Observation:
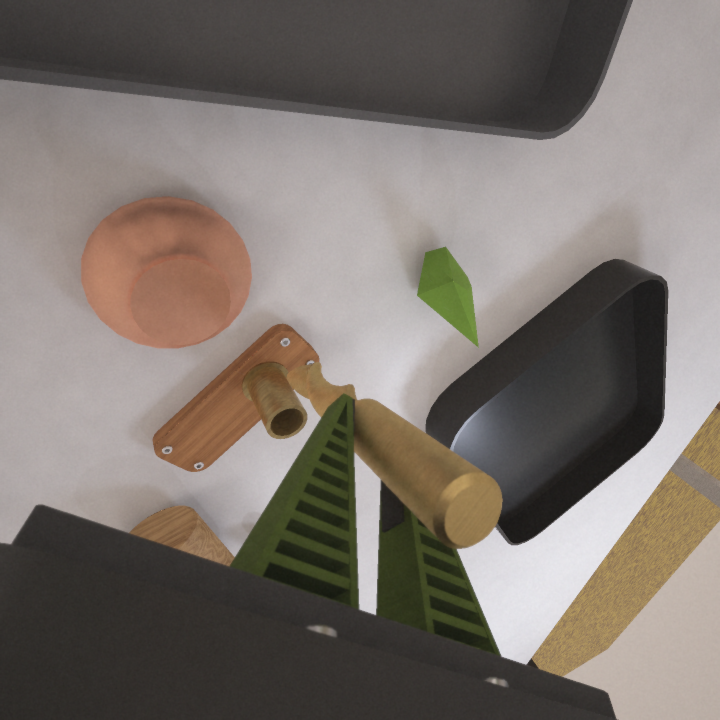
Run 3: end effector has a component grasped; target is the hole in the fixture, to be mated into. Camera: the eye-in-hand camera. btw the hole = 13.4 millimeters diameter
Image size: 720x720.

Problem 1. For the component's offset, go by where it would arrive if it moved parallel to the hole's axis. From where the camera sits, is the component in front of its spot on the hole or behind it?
in front
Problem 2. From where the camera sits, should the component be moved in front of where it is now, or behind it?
behind
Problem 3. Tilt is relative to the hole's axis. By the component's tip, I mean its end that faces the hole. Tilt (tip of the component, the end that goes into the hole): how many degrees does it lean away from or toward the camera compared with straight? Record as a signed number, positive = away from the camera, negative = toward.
23°
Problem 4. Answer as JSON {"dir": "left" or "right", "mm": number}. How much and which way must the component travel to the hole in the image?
{"dir": "left", "mm": 14.2}
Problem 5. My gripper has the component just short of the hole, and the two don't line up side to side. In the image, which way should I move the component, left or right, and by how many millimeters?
Left, 14.2 mm
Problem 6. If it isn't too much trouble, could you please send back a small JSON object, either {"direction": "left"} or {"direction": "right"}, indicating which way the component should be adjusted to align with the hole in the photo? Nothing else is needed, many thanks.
{"direction": "left"}
